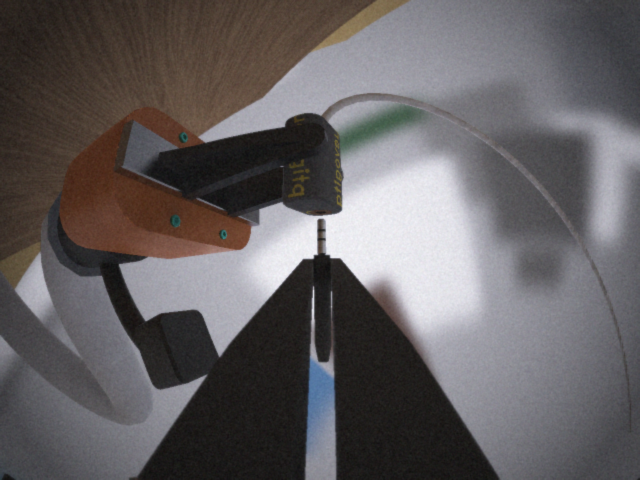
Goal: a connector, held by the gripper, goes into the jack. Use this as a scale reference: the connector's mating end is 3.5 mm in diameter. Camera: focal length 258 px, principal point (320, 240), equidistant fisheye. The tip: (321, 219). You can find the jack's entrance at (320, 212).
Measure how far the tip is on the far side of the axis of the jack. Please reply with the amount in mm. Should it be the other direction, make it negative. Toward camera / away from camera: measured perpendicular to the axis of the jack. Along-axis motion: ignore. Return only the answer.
0

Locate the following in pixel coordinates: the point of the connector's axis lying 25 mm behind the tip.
(322, 283)

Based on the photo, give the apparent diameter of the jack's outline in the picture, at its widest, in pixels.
11

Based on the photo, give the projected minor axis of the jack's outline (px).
3

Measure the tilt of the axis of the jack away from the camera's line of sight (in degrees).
77

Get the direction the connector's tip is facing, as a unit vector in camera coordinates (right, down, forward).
[-0.02, -0.99, 0.13]

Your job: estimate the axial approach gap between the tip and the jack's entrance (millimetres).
3

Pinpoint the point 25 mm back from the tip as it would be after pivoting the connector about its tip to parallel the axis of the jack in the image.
(322, 283)

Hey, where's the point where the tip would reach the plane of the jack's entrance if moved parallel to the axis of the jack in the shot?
(321, 212)
